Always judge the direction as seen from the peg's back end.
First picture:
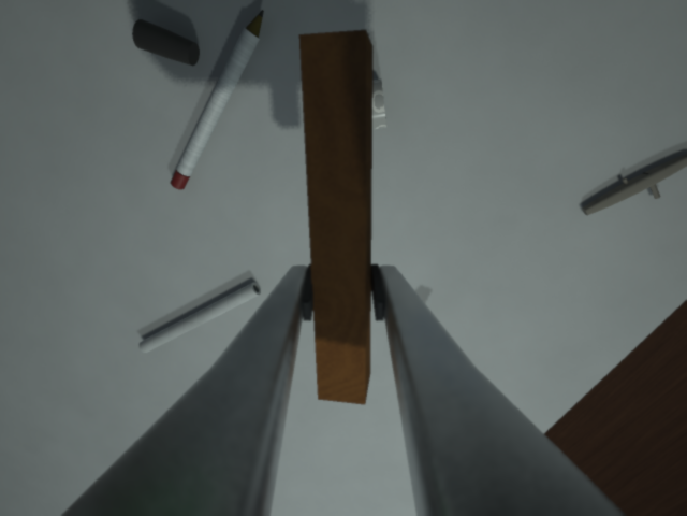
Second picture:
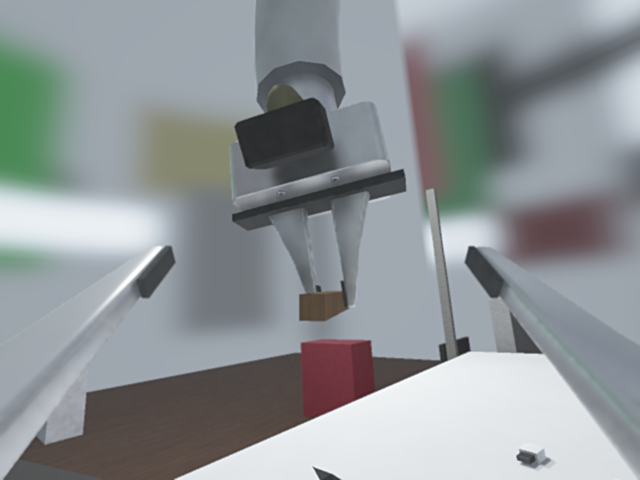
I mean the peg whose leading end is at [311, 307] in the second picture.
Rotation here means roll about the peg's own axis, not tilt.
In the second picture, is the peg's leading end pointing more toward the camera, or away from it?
Toward
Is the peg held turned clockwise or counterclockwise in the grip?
Counterclockwise
